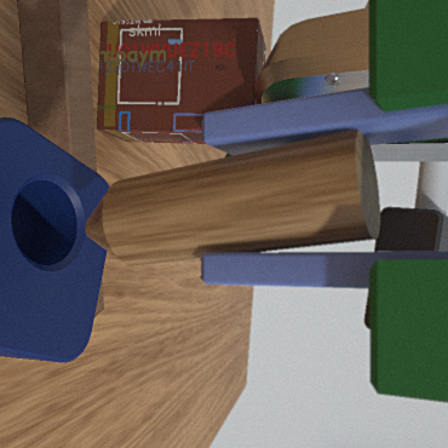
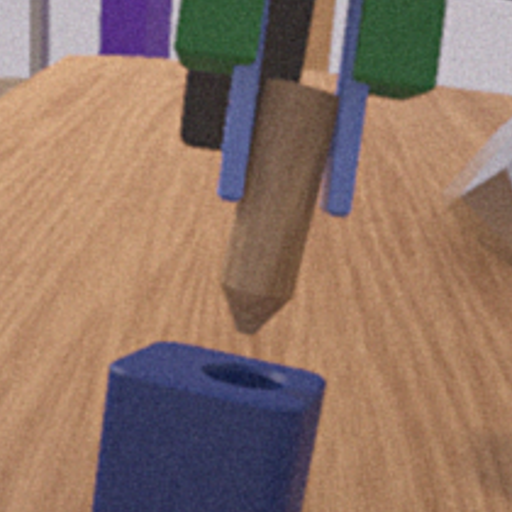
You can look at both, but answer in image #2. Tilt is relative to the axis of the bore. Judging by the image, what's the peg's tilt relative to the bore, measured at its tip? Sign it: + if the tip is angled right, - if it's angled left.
-4.1°
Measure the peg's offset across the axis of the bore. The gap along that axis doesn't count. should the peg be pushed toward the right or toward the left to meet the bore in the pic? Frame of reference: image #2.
toward the right
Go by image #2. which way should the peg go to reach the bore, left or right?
right
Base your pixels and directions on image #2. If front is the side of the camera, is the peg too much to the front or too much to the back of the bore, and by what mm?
Too much to the front, 1.2 mm.
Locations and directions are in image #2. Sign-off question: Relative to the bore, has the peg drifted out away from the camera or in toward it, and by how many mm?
In toward the camera, 1.2 mm
